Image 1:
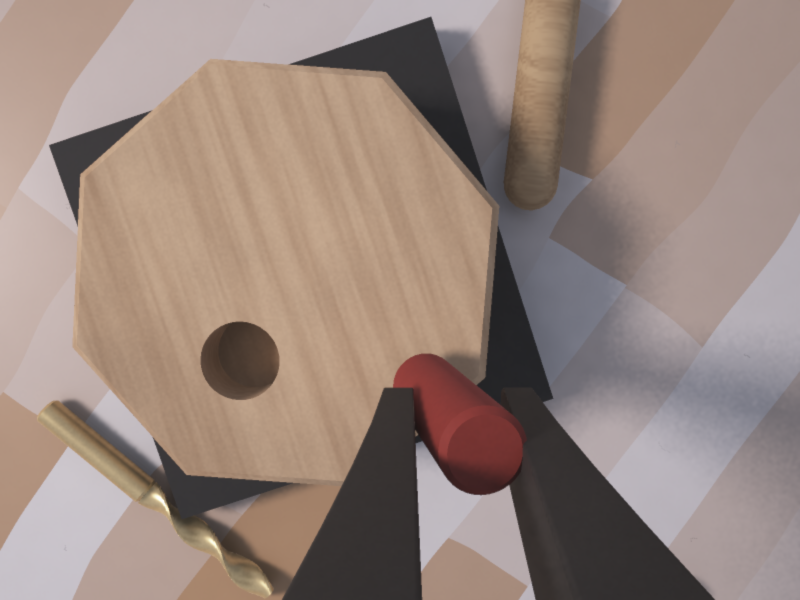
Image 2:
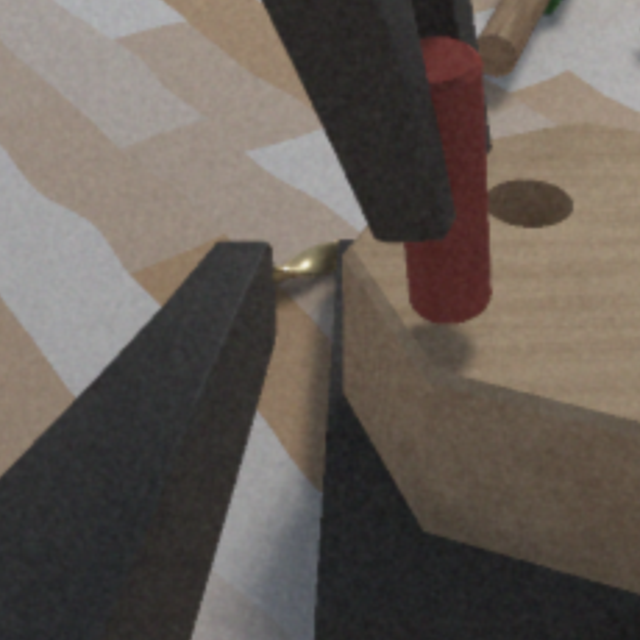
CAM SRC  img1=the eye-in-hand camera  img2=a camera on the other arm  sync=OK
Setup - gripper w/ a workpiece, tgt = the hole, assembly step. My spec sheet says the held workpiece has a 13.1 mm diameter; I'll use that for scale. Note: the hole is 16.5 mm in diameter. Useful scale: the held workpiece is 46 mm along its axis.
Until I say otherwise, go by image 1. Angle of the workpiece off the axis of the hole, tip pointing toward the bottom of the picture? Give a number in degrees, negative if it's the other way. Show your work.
Tip at (424, 384)
30 mm back along its center line: (459, 423)
If it were straight, that would be at (430, 417)
The difference has a component of 6.3 px toward the bottom of the picture
At about 6.13 px/mm, that's 6.3 / 6.13 = 1.0 mm
Its rear end leans asin(1.0 / 30) = 2° that way, so its tip points toward the top of the picture
Answer: -2
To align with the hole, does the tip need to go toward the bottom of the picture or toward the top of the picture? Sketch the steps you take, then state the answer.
Tip at (424, 384), hole at (240, 360)
Gap along the axis ≈ 4.7 mm
Pushed straight in, it lands at (423, 380)
Its miss has a component of 19.4 px toward the bottom of the picture
Scale that way ≈ 4.76 px/mm
Offset = 19.4 / 4.76 = 4.1 mm
Answer: up
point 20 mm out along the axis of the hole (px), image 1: (215, 377)
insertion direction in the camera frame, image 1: [0.00, -0.06, 1.00]
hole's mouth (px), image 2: (528, 202)
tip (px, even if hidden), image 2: (450, 298)
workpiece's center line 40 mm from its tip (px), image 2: (436, 92)
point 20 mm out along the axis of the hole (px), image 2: (534, 107)
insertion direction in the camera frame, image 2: [-0.05, 0.89, 0.46]
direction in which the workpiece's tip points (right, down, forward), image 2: [0.03, 0.81, 0.58]
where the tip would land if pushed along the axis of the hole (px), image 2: (449, 322)
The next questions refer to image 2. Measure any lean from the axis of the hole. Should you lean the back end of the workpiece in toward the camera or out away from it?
away
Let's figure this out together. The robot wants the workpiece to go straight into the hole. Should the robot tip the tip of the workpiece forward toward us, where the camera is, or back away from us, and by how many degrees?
Forward toward us, 8 degrees.
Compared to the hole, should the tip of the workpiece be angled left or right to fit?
Left.
